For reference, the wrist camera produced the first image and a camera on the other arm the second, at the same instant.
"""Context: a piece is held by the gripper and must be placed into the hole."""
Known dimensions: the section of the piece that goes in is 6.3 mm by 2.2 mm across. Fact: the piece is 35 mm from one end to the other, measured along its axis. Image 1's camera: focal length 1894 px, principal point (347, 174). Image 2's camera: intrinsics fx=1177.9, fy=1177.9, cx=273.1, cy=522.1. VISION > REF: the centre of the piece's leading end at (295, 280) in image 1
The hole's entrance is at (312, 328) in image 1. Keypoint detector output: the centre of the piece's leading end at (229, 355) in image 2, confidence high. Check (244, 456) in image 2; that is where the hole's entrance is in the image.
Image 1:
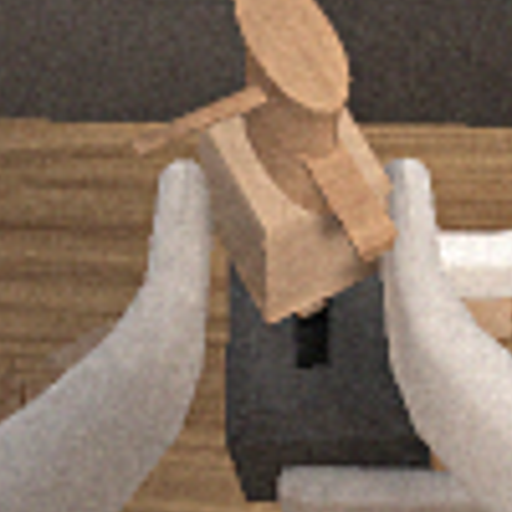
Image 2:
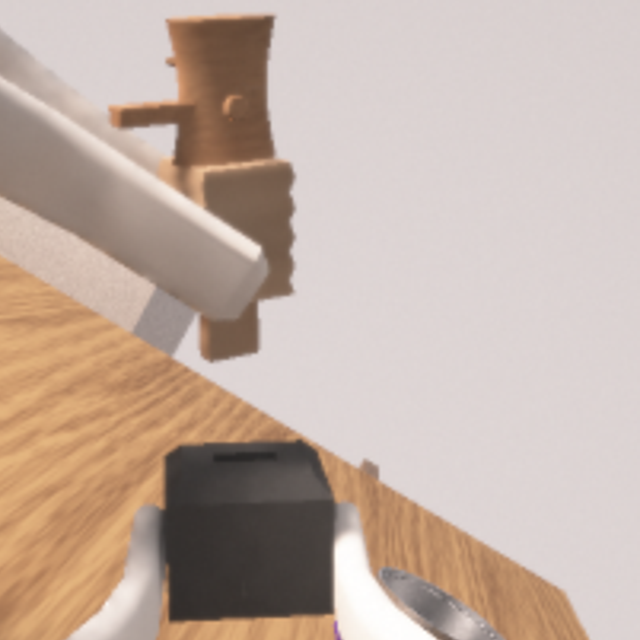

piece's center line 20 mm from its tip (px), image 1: (292, 153)
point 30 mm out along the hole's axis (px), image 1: (275, 148)
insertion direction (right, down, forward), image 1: [0.07, 0.49, 0.87]
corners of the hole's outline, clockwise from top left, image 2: (212, 453), (274, 451), (276, 460), (213, 462)
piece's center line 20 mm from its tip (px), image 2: (225, 169)
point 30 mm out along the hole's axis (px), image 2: (239, 185)
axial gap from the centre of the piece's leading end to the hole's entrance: 12 mm
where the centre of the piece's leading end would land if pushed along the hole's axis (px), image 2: (232, 456)
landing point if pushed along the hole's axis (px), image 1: (308, 343)
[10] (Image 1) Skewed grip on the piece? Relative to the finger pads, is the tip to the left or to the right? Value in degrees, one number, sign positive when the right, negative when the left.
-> 0
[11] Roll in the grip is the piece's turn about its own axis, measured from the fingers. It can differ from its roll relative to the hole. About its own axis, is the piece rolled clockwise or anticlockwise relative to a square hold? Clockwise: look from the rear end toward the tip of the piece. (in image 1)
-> anticlockwise
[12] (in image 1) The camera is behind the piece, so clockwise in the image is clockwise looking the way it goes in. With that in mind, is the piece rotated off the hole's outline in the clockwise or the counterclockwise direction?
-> It's rotated off in the counterclockwise direction.
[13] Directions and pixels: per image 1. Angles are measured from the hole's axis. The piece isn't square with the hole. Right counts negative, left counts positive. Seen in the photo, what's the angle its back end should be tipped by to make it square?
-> 5°
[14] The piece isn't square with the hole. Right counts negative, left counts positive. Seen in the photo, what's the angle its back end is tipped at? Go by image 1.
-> -5°
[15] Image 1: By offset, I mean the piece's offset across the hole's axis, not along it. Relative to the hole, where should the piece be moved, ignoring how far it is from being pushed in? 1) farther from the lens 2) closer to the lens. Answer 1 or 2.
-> 1
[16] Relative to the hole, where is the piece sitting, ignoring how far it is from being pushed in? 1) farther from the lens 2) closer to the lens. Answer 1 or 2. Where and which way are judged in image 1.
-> 2
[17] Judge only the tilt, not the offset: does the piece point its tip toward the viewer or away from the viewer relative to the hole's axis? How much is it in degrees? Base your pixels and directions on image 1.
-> away, 1°
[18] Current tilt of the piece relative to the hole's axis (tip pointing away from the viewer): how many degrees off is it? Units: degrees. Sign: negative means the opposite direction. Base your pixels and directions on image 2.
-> +5
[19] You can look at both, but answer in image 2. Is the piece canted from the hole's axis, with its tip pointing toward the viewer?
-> no
